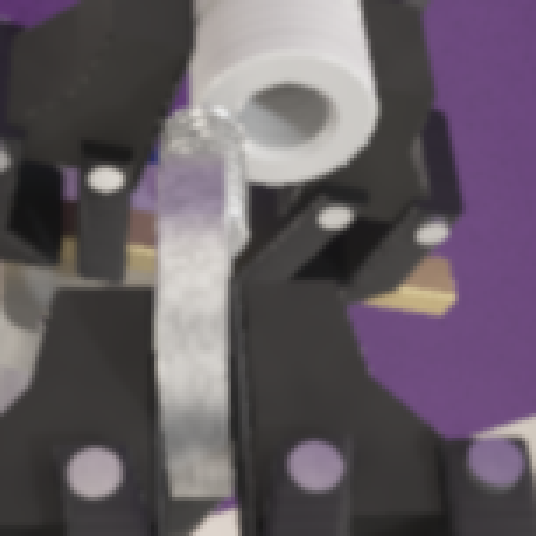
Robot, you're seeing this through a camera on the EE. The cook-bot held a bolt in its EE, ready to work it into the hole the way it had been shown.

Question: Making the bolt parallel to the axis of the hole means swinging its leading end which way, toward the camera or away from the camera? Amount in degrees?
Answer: Toward, 1°
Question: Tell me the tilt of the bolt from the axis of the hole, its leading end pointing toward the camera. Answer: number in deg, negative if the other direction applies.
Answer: -1
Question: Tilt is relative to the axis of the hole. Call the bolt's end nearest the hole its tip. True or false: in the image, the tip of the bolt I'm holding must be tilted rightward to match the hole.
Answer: False
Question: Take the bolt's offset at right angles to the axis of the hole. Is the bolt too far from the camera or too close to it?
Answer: Too close to the camera, by 1 mm.
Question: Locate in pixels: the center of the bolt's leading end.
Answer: (203, 135)
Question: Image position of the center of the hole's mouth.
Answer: (284, 123)
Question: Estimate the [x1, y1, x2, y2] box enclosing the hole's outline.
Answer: [238, 89, 330, 155]
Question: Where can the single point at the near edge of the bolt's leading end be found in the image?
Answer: (199, 104)
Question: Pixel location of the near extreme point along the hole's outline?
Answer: (283, 89)
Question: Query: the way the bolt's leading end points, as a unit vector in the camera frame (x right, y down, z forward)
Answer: [0.03, -0.84, 0.54]
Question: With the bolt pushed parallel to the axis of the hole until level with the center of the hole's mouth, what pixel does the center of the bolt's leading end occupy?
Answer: (202, 123)
